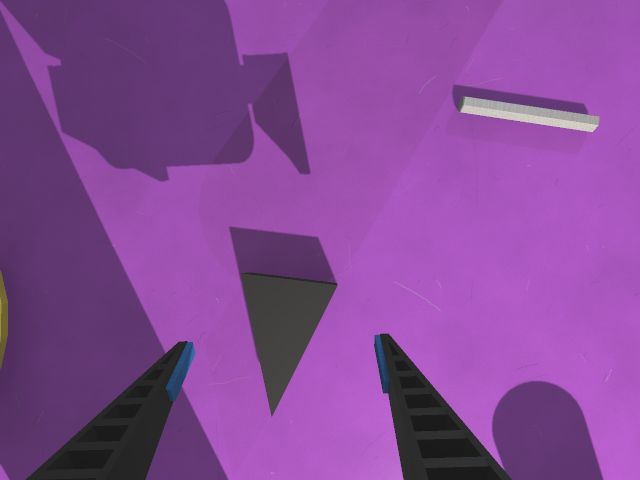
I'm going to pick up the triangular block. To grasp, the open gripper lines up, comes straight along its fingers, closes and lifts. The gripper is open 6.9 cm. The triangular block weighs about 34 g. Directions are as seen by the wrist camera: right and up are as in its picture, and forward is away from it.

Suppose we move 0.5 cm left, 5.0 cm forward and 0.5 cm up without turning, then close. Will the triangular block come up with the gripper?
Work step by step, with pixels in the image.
Open fingertips: (219, 309) and (350, 304)
Their height above the table: 1.7 cm
Way in: clear.
The fingers overlap it by 0.7 cm from their tips.
Width at the pads: 4.1 cm
Once gripped, the pads press on it about 20° from head-on.
Weight: about 34 g
Center of mass: (285, 321)
The pads can hold that.
Answer: Yes
